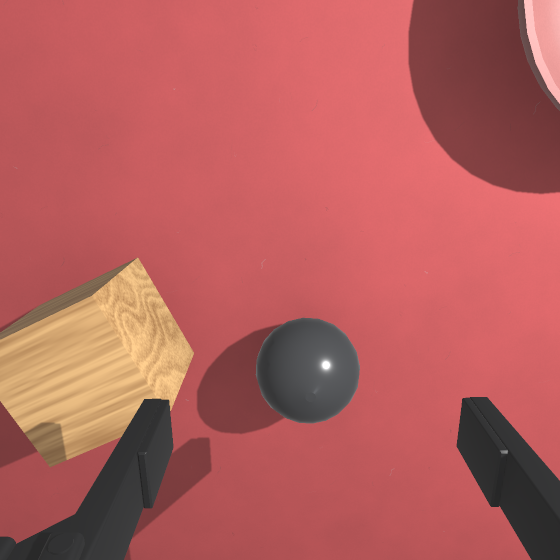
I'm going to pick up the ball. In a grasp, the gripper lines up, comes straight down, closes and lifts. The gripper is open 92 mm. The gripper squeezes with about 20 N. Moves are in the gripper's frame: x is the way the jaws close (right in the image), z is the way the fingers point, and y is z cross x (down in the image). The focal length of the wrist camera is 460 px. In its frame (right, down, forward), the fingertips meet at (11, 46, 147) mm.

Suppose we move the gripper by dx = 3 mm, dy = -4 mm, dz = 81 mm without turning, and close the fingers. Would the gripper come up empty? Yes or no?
Yes

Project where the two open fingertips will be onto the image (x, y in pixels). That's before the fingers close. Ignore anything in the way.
(216, 316) and (405, 315)

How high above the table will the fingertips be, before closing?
29 mm

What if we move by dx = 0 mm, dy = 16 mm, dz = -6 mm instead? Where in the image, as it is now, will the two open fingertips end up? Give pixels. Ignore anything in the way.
(171, 477) and (460, 476)

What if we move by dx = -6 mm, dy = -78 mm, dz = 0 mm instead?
(127, 177) and (467, 174)

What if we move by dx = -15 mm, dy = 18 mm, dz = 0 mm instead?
(130, 470) and (407, 468)

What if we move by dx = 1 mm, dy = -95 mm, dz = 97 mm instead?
(206, 120) and (406, 118)

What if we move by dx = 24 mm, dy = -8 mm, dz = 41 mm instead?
(252, 346) and (482, 344)

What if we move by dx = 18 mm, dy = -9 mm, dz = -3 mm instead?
(224, 404) and (521, 402)

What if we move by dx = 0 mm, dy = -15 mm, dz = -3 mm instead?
(165, 386) and (468, 384)
